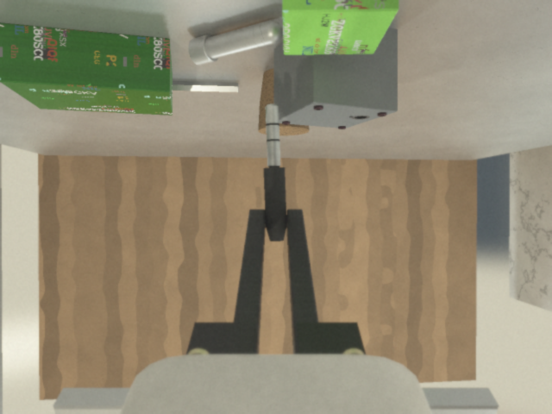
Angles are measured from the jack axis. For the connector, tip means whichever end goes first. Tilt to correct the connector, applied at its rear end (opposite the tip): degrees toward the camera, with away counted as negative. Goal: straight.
3°

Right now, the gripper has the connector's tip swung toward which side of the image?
Left

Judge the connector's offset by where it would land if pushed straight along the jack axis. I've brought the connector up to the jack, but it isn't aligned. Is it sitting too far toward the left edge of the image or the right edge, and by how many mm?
The left edge, 45.2 mm

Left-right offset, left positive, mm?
45.2 mm

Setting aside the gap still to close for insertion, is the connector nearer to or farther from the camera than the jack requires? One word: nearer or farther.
nearer
